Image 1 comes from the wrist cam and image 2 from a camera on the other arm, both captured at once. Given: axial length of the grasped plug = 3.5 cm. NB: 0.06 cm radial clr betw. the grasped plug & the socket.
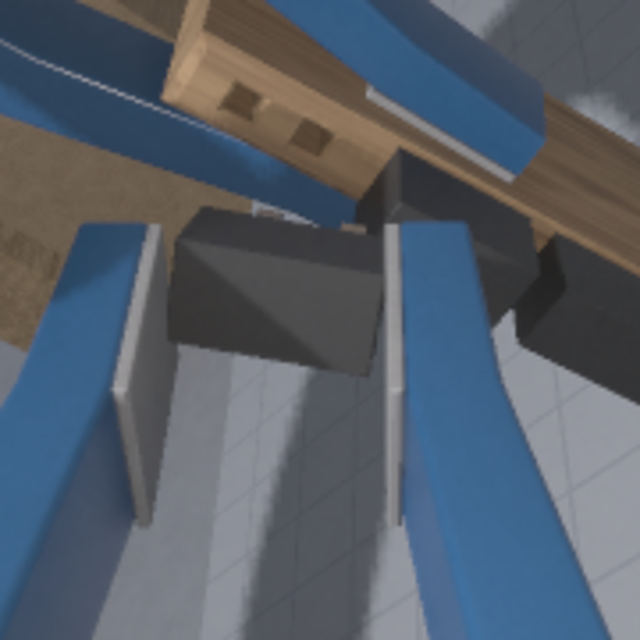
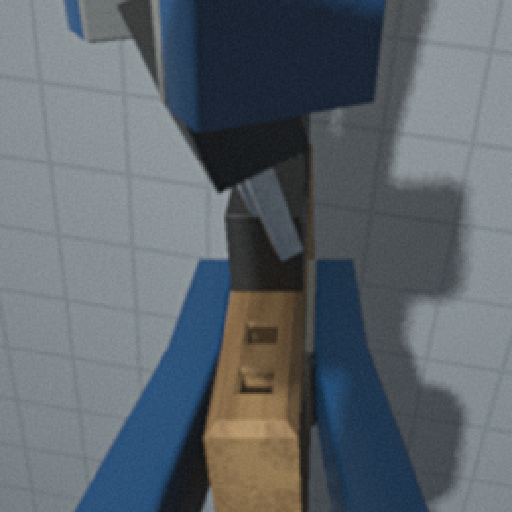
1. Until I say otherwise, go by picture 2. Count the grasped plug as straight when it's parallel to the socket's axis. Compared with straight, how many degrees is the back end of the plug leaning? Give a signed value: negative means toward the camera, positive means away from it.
-13°

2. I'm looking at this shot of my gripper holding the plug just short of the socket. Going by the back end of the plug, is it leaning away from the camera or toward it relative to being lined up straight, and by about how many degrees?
Toward the camera, 13°

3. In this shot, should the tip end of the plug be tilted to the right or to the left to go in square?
It should be tilted to the left.

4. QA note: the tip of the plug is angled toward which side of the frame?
Right

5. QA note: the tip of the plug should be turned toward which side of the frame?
Left

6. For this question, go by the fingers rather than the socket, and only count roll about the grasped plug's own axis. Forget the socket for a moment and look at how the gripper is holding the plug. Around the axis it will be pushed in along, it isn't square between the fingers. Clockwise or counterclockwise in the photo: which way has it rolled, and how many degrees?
clockwise, 9 degrees

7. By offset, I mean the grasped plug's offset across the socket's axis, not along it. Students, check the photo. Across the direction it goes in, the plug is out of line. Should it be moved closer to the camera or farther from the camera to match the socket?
Closer

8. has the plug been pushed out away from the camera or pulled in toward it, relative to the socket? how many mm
pushed out away from the camera, 8 mm

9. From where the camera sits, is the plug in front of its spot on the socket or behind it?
behind

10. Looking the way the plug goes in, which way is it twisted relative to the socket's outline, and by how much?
Counterclockwise, 24°

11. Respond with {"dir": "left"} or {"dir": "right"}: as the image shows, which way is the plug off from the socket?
{"dir": "right"}
